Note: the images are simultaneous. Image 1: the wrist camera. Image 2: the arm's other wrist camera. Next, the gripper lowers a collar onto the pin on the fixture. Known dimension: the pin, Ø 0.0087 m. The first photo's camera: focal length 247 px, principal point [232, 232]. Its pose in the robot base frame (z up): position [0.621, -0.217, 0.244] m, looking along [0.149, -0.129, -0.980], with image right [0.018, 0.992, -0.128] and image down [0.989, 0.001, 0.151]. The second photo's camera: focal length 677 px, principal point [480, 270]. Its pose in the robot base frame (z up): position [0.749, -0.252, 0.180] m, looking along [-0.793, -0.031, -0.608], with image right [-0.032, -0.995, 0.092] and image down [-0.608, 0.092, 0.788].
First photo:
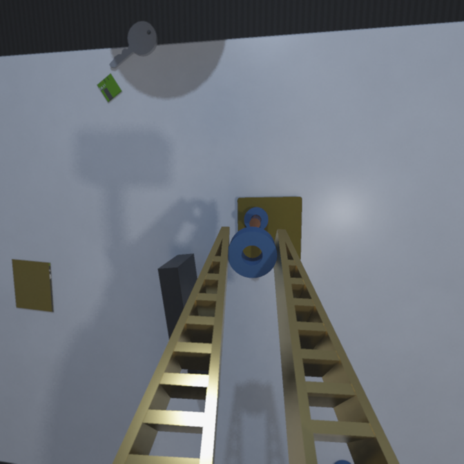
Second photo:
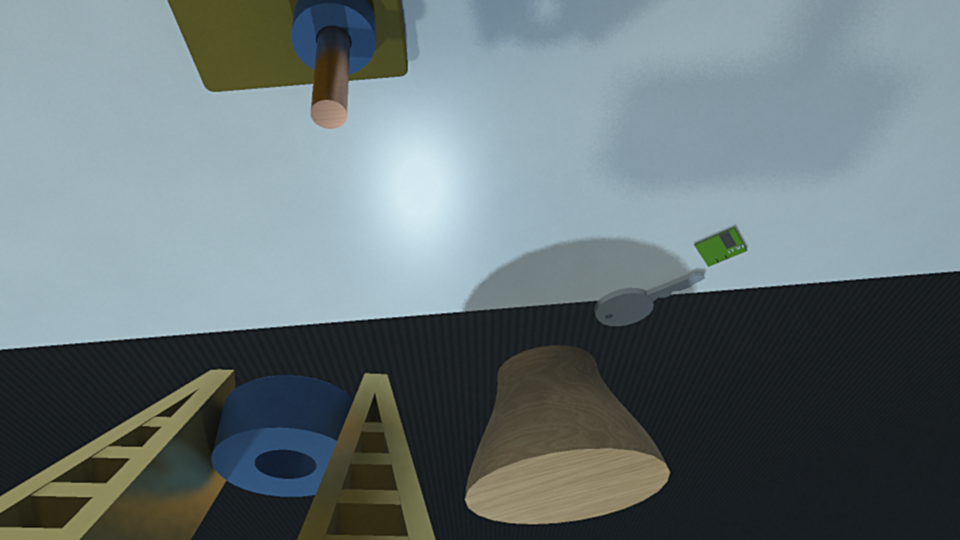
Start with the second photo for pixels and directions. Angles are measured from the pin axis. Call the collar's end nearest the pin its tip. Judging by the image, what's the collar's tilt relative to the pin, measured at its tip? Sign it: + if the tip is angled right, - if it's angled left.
3°

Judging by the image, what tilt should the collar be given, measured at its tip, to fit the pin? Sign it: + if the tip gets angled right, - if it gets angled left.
-3°

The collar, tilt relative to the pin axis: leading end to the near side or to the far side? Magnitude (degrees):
5 deg to the far side

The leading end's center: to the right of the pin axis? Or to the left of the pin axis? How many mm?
2.4 mm left

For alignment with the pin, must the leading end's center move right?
yes

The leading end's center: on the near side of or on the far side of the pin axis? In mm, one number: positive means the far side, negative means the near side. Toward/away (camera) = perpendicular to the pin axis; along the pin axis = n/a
-2.2
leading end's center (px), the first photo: [252, 248]
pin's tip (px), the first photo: [254, 223]
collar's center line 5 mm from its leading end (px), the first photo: [252, 252]
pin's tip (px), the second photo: [328, 114]
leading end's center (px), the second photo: [293, 412]
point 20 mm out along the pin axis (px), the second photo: [324, 173]
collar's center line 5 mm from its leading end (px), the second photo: [289, 440]
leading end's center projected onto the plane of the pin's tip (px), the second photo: [318, 106]
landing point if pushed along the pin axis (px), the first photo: [257, 227]

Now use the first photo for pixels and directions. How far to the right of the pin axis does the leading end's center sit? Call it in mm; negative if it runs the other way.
1.8

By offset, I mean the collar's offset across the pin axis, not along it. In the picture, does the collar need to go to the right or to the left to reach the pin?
It needs to go to the left.

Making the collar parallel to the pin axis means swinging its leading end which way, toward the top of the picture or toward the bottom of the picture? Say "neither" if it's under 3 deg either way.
down
